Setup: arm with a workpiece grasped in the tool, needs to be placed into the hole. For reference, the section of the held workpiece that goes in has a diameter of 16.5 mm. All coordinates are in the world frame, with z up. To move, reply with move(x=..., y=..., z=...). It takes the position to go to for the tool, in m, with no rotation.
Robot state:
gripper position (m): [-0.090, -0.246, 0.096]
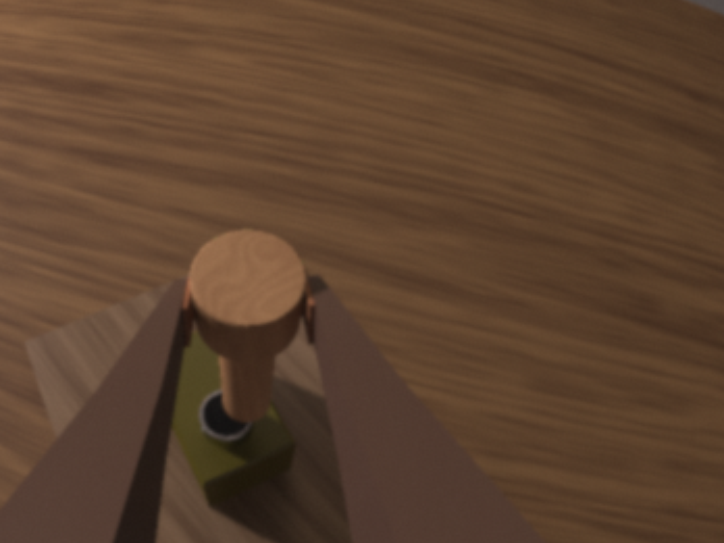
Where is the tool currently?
[-0.090, -0.246, 0.096]
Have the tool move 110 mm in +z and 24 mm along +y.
move(x=-0.090, y=-0.222, z=0.206)
